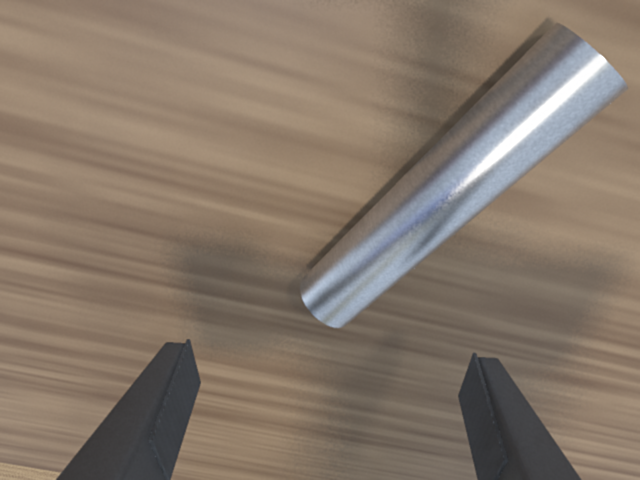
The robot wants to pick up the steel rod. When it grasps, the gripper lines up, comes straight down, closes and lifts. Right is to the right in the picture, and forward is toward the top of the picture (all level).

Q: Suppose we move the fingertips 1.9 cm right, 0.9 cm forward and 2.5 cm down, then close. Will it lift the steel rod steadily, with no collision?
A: Yes.

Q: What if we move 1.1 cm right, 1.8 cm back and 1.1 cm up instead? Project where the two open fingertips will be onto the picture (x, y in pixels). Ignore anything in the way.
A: [238, 442] and [502, 457]

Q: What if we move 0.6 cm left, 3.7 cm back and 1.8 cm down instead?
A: [211, 386] and [411, 396]

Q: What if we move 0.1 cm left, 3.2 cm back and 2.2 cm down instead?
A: [227, 367] and [428, 377]

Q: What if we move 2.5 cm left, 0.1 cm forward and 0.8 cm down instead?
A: [113, 332] and [365, 344]
